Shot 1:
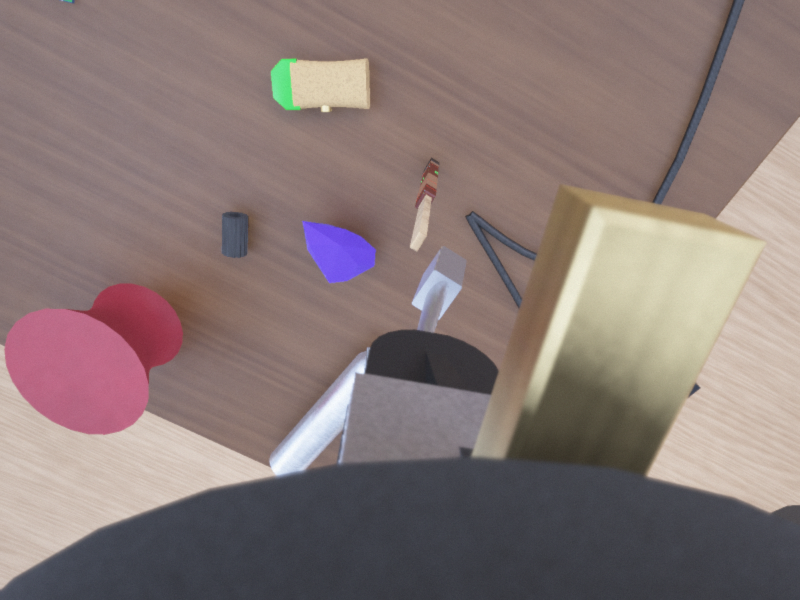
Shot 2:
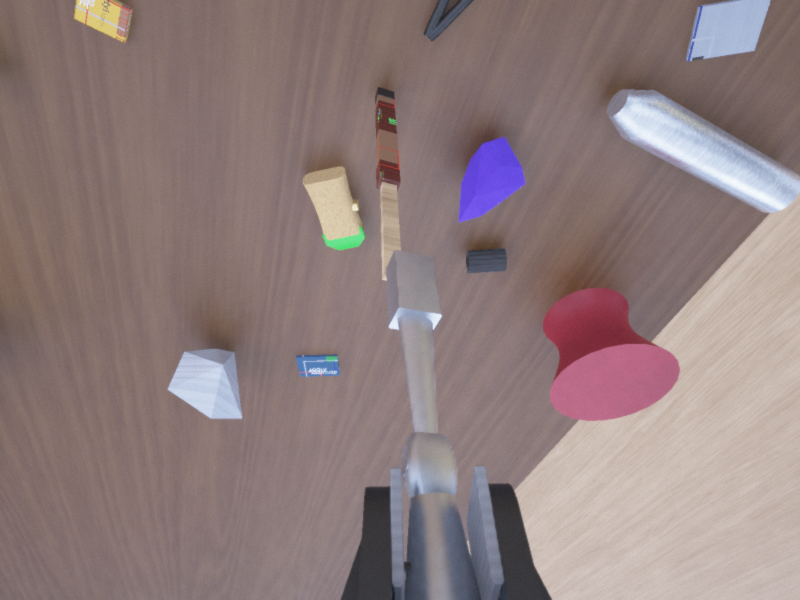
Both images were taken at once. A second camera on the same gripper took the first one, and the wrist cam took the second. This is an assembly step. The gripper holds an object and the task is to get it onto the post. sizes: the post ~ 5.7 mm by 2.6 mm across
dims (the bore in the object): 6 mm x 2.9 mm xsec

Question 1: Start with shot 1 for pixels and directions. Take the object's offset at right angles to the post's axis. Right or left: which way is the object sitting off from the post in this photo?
right

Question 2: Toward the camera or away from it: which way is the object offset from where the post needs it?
Away

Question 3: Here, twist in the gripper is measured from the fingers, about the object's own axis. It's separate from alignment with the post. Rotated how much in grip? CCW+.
-19°

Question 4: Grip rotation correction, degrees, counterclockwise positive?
+19°

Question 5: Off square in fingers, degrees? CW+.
+19°

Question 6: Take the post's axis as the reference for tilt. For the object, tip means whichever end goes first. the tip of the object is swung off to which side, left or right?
right

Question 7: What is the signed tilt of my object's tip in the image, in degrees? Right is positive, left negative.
6°

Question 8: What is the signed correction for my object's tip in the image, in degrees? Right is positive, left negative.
-6°
